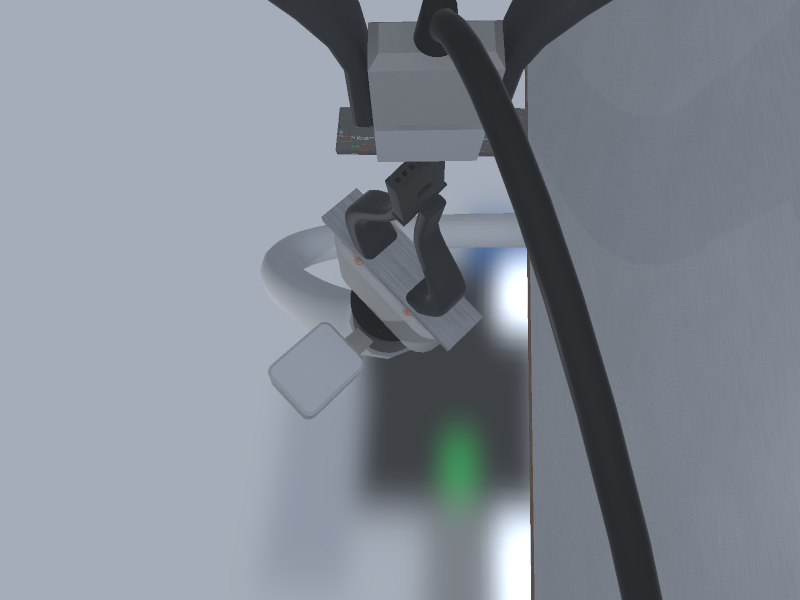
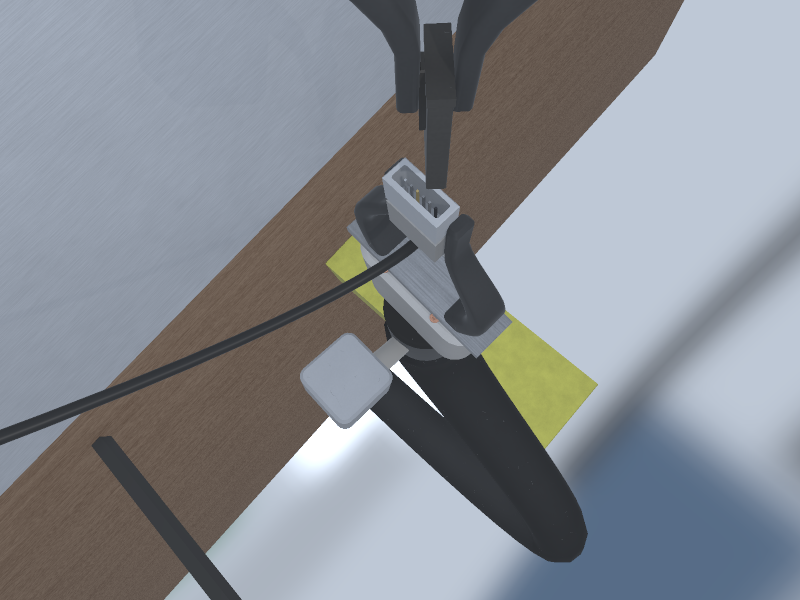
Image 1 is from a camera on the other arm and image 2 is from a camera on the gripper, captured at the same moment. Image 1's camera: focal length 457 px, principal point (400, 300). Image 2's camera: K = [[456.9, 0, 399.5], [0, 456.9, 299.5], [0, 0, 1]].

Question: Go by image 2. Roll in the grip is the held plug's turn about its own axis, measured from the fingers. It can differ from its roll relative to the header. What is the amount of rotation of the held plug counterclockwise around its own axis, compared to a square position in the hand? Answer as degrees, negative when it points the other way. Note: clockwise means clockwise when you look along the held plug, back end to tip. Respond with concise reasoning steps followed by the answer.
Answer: Across its tip, its midline runs from (424, 159) to (444, 159)
Square in the fingers, that would run from (424, 159) to (444, 158)
So it's rolled about 0°
=> 0
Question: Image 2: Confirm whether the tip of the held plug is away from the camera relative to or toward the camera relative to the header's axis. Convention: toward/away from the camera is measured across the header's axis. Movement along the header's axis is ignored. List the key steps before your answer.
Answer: Image 2: tip at (434, 159), header at (420, 191)
Image 1: tip at (415, 163), header at (426, 143)
Let g be the gap along the axis, d the offset away from image 2's camera, and s the offset to the right in image 2
s ≈ 3.8 mm
In image 2 it looks 7.7 mm out along the axis: 0.46 g + 0.88 d - 0.03 s = 7.7
In image 1 it looks 5.1 mm out along the axis: 0.51 g - 0.67 d - 0.54 s = 5.1
Solving: g = 15.2 mm, d = 0.9 mm
=> away
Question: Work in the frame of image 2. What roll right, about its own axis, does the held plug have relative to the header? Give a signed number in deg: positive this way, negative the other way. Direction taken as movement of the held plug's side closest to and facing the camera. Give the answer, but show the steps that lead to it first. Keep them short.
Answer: Across its tip, its midline runs from (424, 159) to (444, 159)
Matched to the header, that would run from (427, 165) to (441, 153)
So it's rolled about 43° left
=> -43
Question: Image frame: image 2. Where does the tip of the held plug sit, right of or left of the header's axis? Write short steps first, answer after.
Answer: Tip at (434, 159), header at (420, 191)
Gap along the axis ≈ 15.2 mm
Pushed straight in, it lands at (433, 188)
Its miss has a component of 13.3 px right
Scale that way ≈ 3.53 px/mm
Offset = 13.3 / 3.53 = 3.8 mm
=> right
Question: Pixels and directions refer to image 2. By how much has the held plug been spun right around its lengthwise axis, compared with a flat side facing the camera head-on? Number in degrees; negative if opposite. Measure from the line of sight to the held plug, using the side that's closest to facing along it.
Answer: 4
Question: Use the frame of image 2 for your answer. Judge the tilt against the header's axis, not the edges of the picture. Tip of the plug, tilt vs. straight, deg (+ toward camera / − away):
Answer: 6°
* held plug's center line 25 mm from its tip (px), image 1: (418, 195)
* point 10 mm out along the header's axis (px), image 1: (424, 165)
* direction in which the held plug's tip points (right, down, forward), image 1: [-0.08, -0.11, -0.99]
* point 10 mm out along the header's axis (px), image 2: (420, 173)
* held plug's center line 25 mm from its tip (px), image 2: (438, 79)
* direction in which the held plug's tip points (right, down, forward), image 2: [0.04, 0.35, 0.93]
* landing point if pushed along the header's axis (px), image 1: (417, 130)
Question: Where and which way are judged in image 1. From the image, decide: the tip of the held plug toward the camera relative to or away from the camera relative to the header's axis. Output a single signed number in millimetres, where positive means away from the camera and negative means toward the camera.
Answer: 3.0
